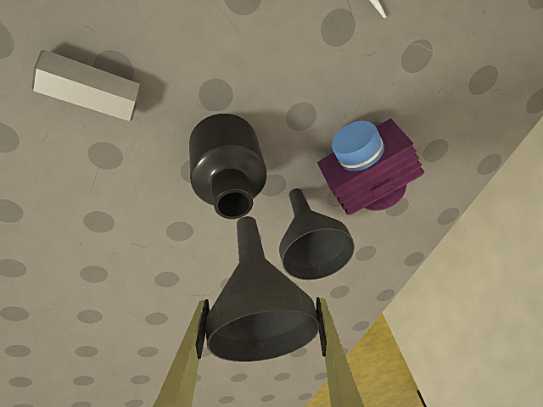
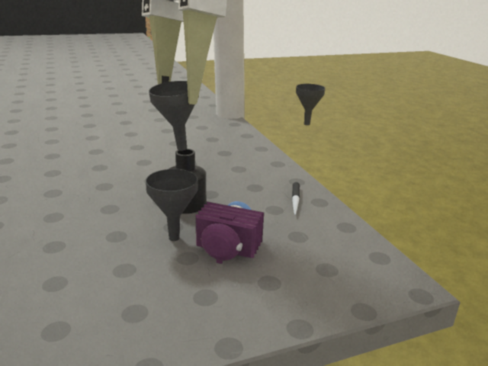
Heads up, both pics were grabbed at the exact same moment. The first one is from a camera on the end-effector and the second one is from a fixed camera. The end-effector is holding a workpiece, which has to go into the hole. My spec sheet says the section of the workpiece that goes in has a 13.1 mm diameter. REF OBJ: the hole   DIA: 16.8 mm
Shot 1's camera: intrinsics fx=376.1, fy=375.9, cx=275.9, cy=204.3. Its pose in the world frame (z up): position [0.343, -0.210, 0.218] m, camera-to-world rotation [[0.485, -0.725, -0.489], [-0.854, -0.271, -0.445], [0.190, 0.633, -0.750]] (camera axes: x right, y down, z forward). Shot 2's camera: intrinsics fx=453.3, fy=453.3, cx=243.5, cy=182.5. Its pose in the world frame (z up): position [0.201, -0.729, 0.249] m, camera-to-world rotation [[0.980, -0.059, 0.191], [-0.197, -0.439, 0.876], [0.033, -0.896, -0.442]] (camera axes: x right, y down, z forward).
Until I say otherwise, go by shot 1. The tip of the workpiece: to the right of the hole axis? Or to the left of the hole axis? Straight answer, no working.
right
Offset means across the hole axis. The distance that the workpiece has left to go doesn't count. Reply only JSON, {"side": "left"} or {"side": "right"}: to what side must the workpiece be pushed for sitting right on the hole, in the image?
{"side": "left"}
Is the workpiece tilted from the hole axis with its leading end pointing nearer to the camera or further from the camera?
nearer
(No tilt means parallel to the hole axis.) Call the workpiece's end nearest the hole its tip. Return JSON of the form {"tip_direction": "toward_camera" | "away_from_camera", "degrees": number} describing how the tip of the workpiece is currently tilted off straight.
{"tip_direction": "toward_camera", "degrees": 6}
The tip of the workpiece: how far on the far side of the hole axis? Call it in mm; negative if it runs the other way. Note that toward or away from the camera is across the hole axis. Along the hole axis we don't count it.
7.5
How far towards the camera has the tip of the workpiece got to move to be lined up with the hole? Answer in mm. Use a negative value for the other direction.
7.5
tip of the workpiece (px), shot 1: (246, 222)
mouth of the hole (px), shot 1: (233, 205)
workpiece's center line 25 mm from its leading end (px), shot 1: (252, 261)
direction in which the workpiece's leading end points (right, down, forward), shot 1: [-0.17, -0.72, 0.67]
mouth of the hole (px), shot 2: (185, 152)
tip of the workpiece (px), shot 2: (182, 148)
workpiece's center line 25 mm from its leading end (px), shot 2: (178, 126)
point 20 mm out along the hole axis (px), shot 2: (184, 134)
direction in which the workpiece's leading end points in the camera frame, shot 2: [0.07, 0.87, 0.50]
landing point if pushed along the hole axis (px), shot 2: (182, 155)
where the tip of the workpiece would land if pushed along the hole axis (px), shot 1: (244, 213)
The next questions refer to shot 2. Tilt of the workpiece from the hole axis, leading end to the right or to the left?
right
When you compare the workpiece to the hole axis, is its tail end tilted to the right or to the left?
left
